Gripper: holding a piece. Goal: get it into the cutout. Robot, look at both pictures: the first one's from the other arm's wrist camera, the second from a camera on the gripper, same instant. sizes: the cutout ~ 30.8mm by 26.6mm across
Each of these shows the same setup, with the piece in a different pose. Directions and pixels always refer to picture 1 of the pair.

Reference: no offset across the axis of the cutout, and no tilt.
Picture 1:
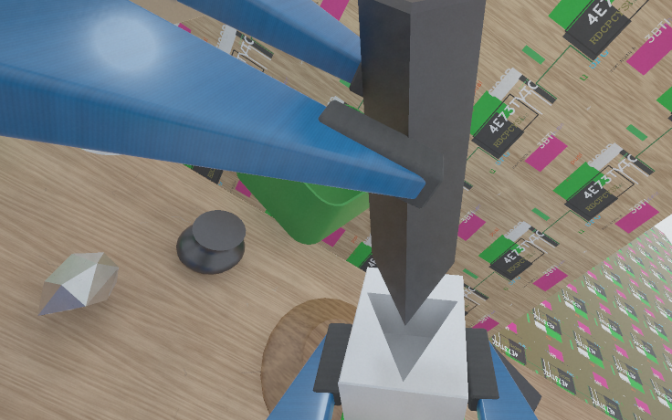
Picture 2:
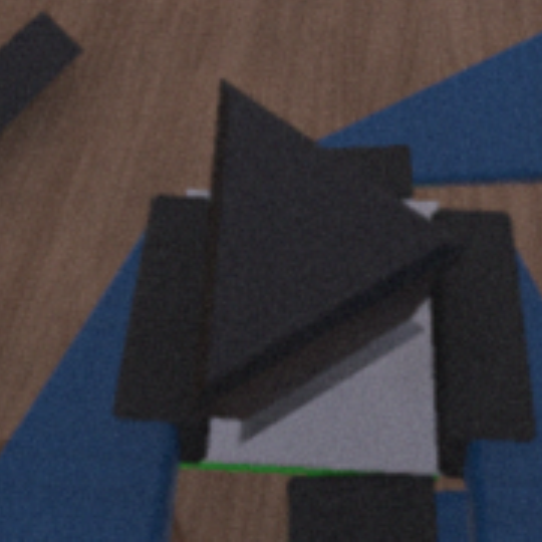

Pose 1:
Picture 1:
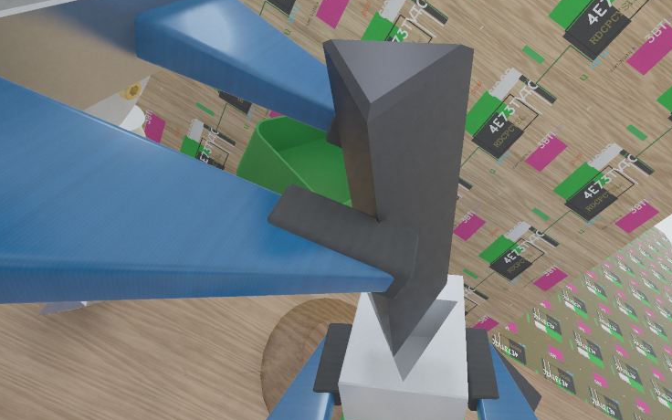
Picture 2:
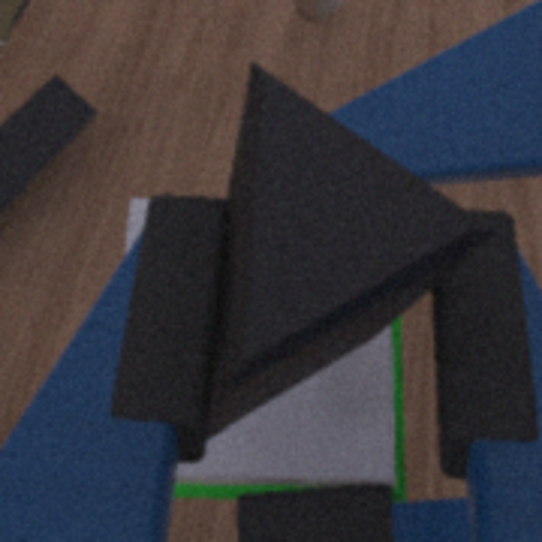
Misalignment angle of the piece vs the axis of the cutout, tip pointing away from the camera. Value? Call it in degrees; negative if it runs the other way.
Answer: 10

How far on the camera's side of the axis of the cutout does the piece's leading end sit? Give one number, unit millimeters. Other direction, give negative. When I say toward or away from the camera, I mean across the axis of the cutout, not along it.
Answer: 3.2
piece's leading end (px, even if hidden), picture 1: (401, 304)
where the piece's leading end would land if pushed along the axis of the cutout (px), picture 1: (401, 330)

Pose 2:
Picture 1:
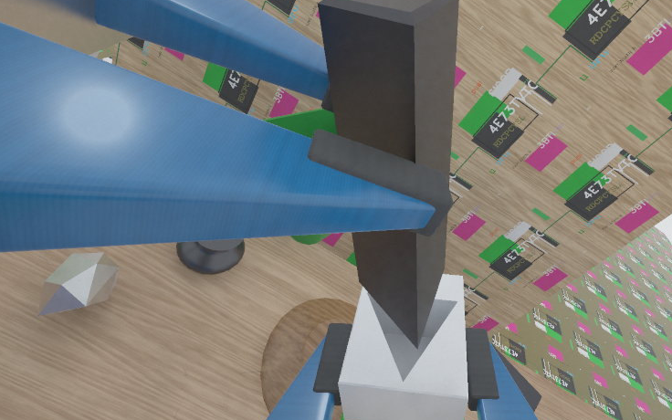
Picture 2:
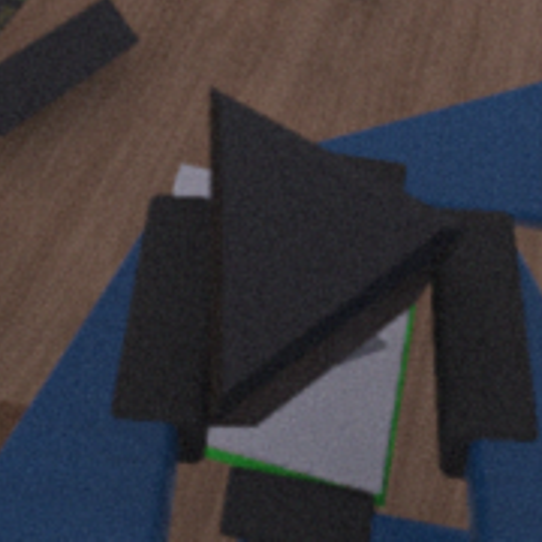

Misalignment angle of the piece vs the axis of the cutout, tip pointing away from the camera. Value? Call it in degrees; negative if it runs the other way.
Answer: 1

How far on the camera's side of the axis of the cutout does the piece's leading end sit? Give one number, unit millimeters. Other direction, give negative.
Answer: 5.9
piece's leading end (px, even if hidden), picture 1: (407, 299)
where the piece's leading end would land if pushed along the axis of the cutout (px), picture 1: (406, 339)

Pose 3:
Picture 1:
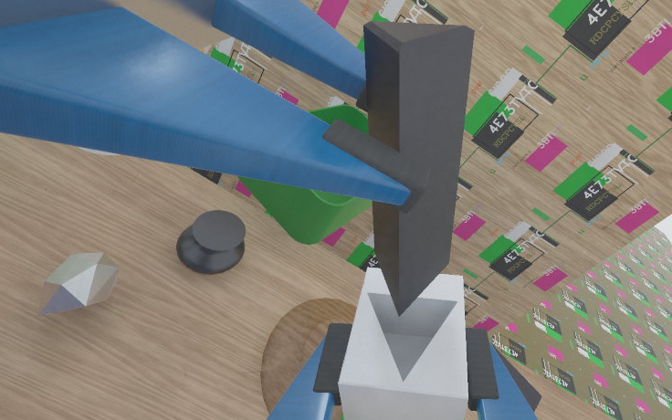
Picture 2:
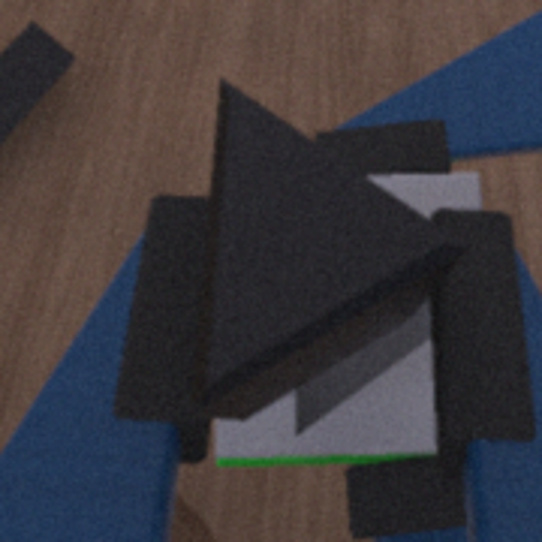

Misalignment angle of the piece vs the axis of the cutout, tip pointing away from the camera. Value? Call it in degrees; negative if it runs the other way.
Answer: 0

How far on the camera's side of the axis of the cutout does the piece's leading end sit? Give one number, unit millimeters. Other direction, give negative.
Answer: -7.1
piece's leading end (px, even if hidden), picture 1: (407, 278)
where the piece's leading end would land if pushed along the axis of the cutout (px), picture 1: (407, 301)
